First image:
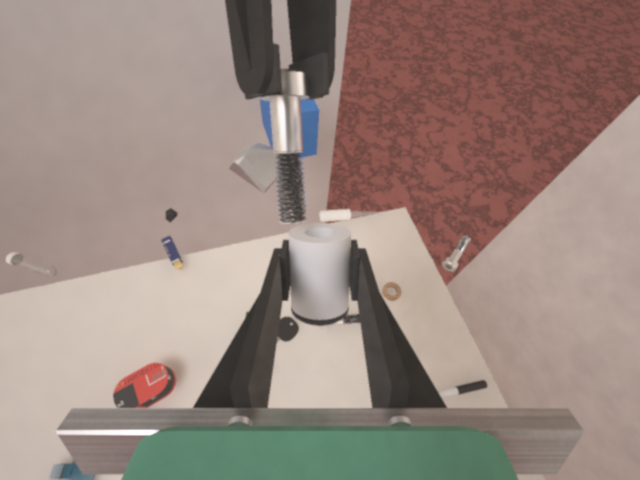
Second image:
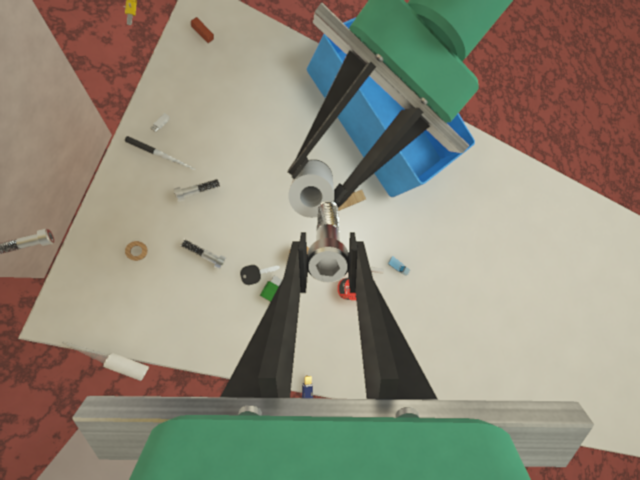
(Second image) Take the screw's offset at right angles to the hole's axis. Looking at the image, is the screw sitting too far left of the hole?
No
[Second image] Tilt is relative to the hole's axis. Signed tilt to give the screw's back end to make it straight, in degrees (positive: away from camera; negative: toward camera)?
-4°
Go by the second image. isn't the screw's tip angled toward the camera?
yes
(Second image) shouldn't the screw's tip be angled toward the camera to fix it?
no
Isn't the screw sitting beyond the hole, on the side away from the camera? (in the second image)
Yes
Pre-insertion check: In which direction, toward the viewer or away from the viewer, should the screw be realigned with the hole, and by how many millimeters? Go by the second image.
Toward the viewer, 5.3 mm
